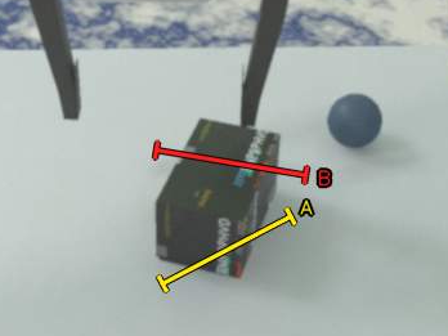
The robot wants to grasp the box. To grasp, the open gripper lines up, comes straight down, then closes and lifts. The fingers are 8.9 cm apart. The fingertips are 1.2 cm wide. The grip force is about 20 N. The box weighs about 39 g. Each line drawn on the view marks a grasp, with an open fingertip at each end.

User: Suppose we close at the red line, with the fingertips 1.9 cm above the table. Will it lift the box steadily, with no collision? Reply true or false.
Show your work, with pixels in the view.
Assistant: Open fingertips: (156, 150) and (305, 175)
Way in: clear.
The fingers overlap it by 2.3 cm from their tips.
Width at the pads: 4.7 cm
Once gripped, the pads press on it head-on.
Weight: about 39 g
Center of mass: (219, 195), 3.5 cm horizontally from the middle of where it's gripped
The pads can hold that.
Answer: true
